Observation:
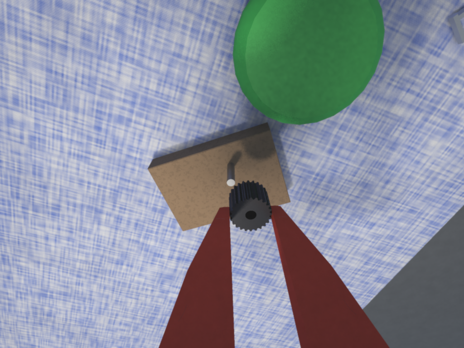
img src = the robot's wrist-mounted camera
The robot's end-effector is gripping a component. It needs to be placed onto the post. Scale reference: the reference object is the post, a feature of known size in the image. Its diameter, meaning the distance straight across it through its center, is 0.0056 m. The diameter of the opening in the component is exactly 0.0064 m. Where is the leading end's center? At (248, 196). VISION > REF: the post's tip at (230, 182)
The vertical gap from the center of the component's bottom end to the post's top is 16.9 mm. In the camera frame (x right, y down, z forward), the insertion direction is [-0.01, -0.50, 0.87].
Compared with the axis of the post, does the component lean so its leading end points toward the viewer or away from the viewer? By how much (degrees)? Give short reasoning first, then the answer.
If it were straight, the component would be seen about 35° from end-on
It's seen about 35° from end-on
Its tail end leans 35 - 35 = 0°
Final answer: 0°
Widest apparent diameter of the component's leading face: 35 px
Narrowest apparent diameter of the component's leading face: 28 px
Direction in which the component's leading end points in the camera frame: [-0.03, -0.50, 0.87]
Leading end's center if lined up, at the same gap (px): (231, 196)
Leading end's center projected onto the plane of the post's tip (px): (246, 182)
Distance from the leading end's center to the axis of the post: 10.7 mm
